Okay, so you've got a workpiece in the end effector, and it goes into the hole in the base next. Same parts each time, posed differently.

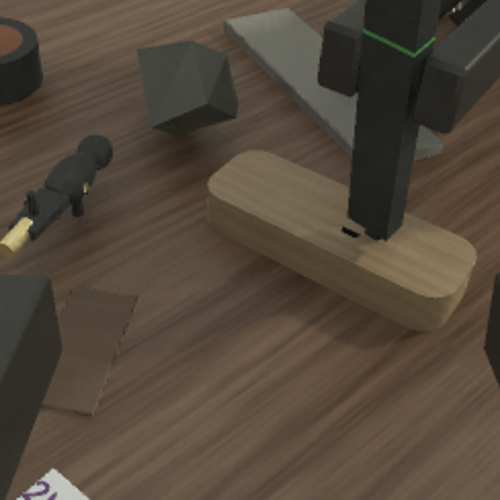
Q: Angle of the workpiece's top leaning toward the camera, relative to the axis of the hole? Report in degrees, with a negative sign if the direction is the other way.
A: 11

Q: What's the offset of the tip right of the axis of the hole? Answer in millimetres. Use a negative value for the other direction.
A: 5.4

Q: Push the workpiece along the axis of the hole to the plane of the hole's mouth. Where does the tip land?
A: (372,236)

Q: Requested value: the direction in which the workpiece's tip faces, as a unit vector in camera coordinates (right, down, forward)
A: [0.06, 0.59, 0.80]

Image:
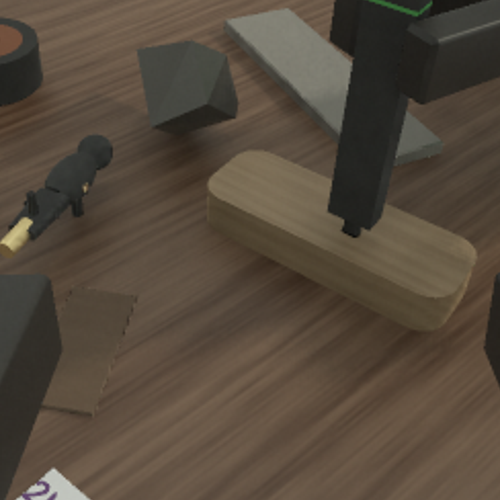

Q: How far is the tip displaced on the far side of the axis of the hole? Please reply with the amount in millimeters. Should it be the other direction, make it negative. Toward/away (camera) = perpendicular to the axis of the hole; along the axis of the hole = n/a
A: -0.1

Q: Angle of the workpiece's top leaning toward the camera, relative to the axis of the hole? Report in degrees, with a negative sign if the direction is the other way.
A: 0

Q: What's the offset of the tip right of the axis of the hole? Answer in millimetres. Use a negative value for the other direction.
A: 0.1

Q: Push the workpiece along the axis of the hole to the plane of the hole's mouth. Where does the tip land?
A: (350,233)

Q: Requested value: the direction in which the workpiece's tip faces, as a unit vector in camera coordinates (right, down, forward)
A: [-0.05, 0.72, 0.69]

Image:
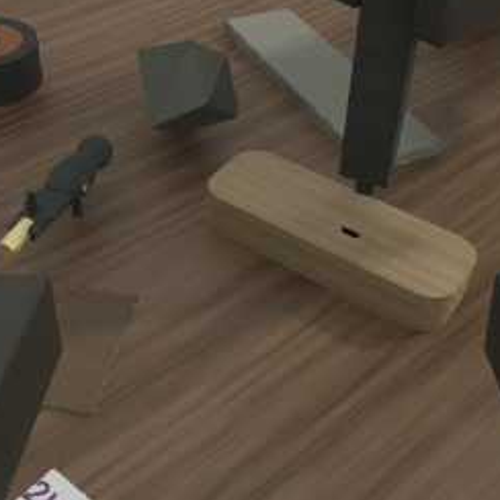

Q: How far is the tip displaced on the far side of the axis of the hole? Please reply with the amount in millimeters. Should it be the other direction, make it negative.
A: 3.1

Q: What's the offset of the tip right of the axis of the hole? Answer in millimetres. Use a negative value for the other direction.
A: 1.1

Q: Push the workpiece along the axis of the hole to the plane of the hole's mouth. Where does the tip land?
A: (356,225)

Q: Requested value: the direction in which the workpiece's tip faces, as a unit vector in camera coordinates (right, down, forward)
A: [-0.01, 0.73, 0.69]
